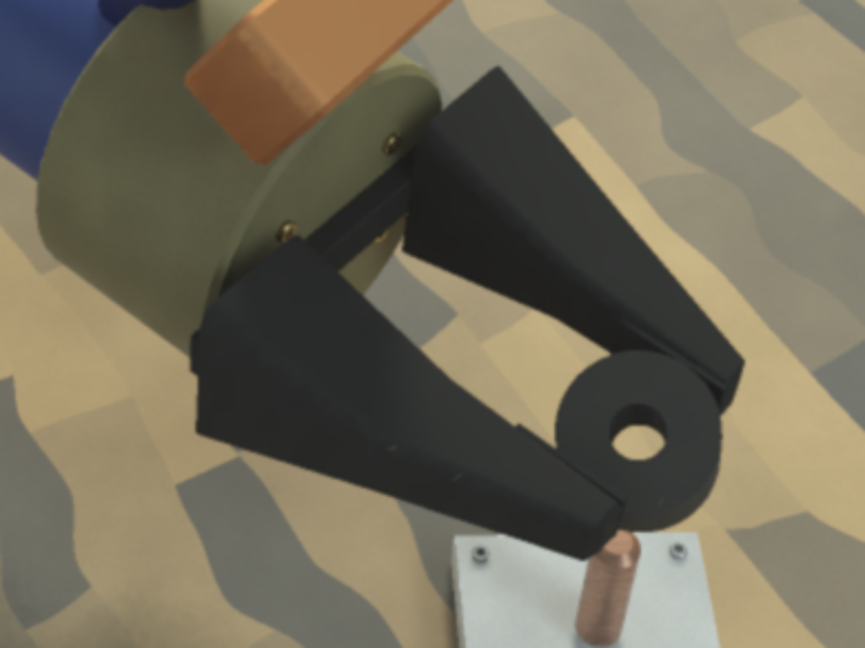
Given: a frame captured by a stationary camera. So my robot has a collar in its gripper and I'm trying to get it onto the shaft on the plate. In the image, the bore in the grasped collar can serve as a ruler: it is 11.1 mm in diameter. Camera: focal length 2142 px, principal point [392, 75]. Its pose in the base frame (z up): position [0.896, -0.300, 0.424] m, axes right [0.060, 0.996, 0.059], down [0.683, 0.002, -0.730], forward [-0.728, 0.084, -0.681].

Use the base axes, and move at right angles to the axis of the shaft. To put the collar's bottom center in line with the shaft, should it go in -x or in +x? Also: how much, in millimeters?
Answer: -x, 2.2 mm
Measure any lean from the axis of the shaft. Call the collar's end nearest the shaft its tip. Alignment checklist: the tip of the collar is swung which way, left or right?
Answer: right
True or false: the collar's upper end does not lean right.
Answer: true
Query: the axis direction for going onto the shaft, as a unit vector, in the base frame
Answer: [0.00, 0.00, -1.00]
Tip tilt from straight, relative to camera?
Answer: 25° away from the camera.
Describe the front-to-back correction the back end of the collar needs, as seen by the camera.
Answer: Leaning away from the camera
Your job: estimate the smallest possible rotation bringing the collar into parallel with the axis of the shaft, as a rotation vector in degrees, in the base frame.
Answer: [-12, -23, 0]
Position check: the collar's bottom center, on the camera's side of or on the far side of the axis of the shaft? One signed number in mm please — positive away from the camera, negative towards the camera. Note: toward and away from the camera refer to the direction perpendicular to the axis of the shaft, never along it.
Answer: -2.2
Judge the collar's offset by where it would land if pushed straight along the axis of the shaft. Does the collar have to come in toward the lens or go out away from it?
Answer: out
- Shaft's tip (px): [617, 541]
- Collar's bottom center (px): [639, 452]
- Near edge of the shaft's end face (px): [614, 554]
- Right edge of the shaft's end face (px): [632, 545]
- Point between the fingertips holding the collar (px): [671, 461]
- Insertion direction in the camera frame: [-0.06, 0.73, 0.68]
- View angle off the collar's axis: 14°
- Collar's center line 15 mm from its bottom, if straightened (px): [649, 405]
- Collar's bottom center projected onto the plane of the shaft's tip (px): [617, 550]
